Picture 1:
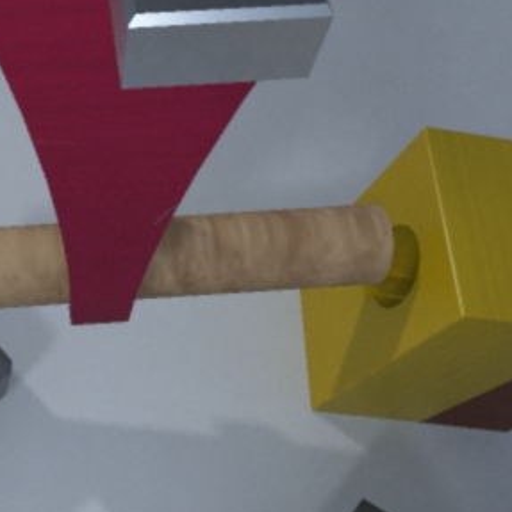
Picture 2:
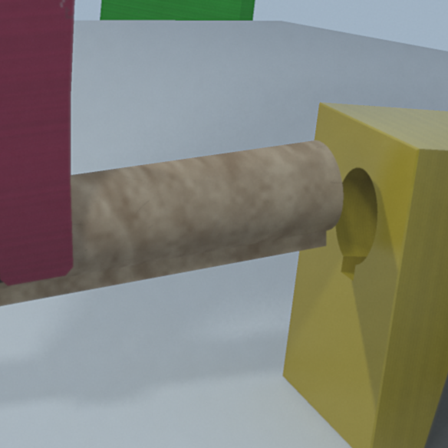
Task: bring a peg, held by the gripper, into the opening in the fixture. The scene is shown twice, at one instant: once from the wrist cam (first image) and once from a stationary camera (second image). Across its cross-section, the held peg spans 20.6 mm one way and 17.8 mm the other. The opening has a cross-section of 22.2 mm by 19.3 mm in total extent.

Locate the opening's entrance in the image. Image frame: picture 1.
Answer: [393, 266]

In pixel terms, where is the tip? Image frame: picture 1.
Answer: [373, 244]

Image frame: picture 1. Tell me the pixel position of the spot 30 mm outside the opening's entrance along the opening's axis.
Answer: [267, 249]

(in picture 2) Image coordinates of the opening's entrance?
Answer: [355, 216]

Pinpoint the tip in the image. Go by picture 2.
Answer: [319, 185]

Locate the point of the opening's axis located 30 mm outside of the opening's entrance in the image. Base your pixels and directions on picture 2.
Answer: [212, 211]

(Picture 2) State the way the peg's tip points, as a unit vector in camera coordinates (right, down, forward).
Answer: [0.88, -0.17, 0.44]

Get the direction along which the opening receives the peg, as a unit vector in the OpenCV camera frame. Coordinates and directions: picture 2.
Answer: [0.93, 0.01, 0.38]

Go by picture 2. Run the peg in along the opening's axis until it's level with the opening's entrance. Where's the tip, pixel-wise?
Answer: [356, 187]

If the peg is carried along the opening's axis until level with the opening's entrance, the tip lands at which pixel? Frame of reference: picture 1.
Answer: [406, 248]

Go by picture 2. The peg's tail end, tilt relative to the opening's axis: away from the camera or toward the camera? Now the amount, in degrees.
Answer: Toward, 5 deg

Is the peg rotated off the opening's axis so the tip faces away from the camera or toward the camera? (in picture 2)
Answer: Away

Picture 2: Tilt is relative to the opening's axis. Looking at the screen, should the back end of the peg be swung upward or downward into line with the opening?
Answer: upward

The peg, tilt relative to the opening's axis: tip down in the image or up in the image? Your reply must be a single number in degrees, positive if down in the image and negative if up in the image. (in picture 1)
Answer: -11

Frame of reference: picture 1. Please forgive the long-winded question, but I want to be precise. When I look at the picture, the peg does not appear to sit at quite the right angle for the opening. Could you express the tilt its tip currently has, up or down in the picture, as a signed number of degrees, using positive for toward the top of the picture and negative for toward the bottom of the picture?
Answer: +11°
